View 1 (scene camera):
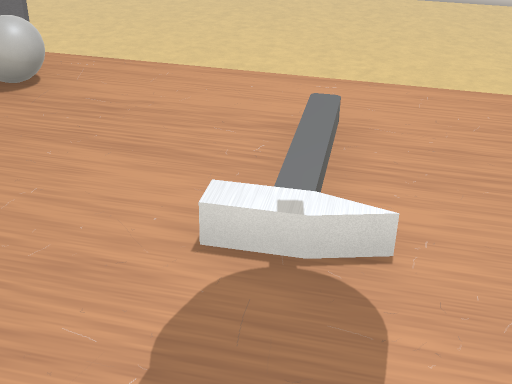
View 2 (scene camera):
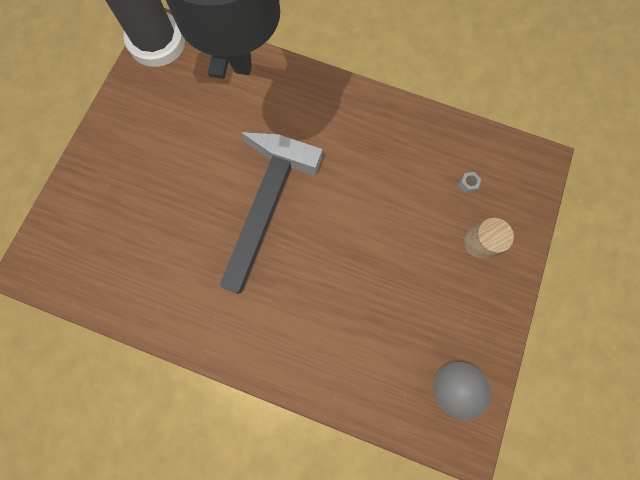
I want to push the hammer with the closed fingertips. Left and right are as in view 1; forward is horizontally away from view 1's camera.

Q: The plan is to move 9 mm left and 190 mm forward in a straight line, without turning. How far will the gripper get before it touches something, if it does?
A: All the way
